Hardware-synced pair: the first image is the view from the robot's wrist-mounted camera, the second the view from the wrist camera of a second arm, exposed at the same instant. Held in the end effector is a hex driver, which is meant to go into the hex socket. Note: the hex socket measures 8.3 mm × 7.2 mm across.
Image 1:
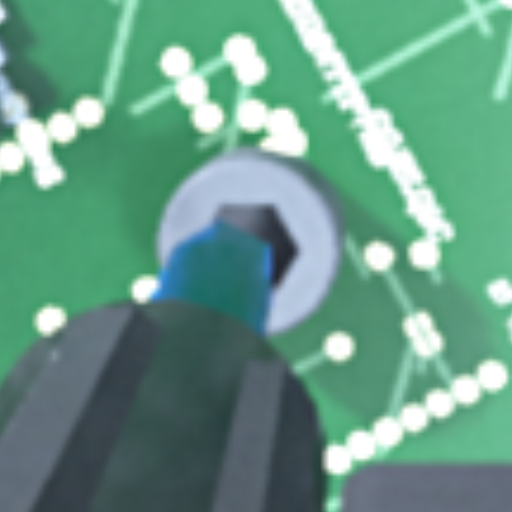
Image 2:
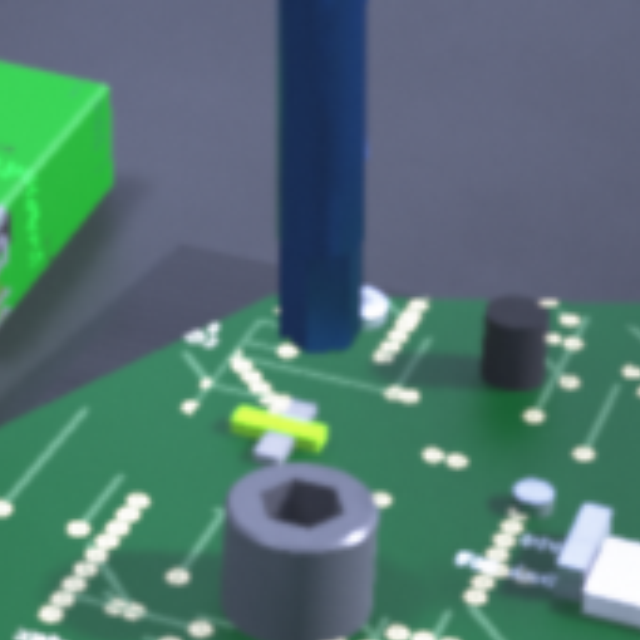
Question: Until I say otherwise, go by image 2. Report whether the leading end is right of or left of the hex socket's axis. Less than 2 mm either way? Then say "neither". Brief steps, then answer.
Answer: Leading end at [320, 336], hex socket at [301, 503]
Gap along the axis ≈ 17.6 mm
Pushed straight in, it lands at [309, 508]
Its miss has a component of 7.9 px right
Scale that way ≈ 10.92 px/mm
Offset = 7.9 / 10.92 = 0.7 mm
Answer: neither

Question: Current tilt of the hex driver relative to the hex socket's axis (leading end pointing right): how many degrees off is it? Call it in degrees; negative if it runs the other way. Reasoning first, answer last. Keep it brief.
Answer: Leading end at [320, 336]
20 mm back along its center line: [321, 133]
If it were straight, that would be at [333, 131]
The difference has a component of 11.4 px left
At about 11.44 px/mm, that's 11.4 / 11.44 = 1.0 mm
Its rear end leans asin(1.0 / 20) = 3° that way, so its leading end points right
Answer: 3

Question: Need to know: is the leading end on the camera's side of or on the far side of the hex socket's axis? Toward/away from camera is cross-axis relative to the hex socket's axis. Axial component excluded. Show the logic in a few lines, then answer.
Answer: Leading end at [320, 336], hex socket at [301, 503]
Gap along the axis ≈ 17.6 mm
Pushed straight in, it lands at [309, 508]
Its miss has a component of 4.7 px towards the camera
Scale that way ≈ 6.14 px/mm
Offset = 4.7 / 6.14 = 0.8 mm
Answer: camera's side
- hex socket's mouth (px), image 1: [248, 250]
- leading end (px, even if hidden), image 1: [222, 271]
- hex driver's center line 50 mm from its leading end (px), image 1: [165, 439]
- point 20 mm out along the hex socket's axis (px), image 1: [219, 291]
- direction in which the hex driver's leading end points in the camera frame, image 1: [-0.05, -0.26, 0.96]
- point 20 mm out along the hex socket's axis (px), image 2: [314, 307]
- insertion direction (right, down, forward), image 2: [-0.06, 0.96, 0.28]
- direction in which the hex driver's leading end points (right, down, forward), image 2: [-0.01, 0.95, 0.30]
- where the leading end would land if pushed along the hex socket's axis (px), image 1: [248, 236]
